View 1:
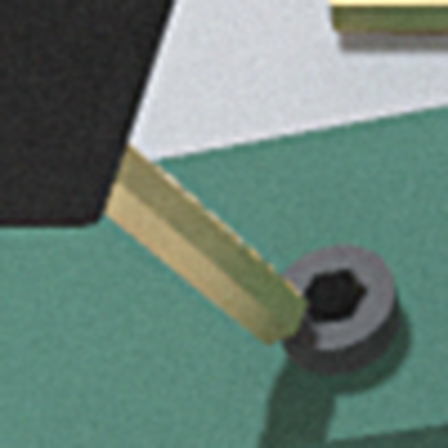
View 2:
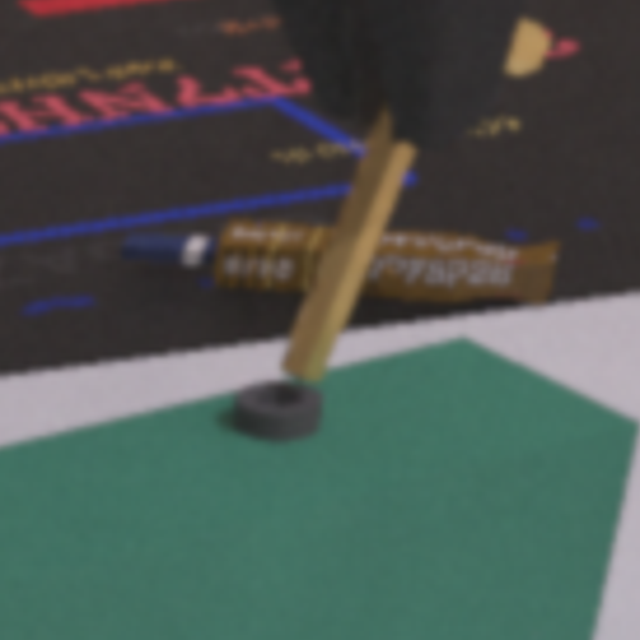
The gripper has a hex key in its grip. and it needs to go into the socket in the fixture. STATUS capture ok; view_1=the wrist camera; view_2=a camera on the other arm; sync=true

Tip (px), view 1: (281, 317)
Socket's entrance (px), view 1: (332, 296)
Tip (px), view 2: (298, 376)
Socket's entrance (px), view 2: (279, 397)
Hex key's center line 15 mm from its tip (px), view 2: (357, 231)
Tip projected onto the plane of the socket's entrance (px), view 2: (297, 384)
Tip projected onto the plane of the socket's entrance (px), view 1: (284, 325)

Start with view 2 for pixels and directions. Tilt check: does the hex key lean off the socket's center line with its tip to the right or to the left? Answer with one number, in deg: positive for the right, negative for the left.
-15

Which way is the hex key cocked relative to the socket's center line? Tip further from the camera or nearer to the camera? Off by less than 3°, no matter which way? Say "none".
Nearer

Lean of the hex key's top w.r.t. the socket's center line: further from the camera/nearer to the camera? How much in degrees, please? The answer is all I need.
Further, 16°

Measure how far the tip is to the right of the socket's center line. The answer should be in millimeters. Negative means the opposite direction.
1.7

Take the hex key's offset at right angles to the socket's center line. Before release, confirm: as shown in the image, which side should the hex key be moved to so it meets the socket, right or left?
Left

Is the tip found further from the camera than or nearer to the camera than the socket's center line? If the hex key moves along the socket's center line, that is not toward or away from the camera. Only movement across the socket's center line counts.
Further

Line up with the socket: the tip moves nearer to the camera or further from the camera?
Nearer

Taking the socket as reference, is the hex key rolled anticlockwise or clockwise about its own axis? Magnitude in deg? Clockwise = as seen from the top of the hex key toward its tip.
Anticlockwise, 1°

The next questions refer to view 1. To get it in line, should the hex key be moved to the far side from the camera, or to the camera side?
To the far side from the camera, 0.9 mm.

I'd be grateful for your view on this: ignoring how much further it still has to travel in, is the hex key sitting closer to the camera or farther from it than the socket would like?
closer
